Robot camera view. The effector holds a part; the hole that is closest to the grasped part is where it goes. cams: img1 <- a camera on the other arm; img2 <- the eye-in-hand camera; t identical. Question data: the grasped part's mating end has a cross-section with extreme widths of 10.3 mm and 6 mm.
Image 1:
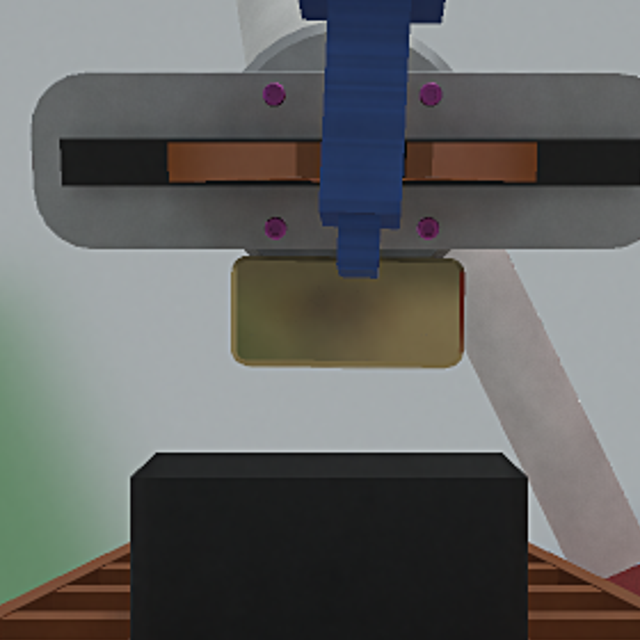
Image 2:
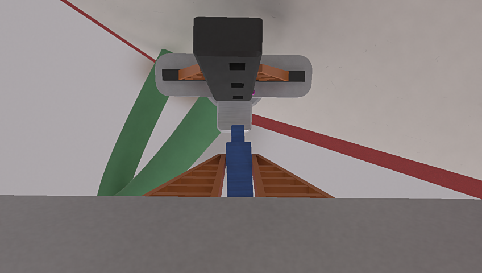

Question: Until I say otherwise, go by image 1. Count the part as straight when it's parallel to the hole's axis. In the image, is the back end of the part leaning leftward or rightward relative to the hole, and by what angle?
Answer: Rightward, 3°
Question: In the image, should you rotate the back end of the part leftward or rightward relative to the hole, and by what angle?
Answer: Leftward, 3°
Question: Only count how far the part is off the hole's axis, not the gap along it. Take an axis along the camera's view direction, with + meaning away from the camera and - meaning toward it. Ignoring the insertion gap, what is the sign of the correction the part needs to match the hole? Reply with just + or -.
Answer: +
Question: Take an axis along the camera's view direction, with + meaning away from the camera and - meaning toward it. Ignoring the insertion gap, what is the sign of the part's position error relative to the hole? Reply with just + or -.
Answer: -
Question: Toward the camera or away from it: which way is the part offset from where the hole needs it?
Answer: Toward
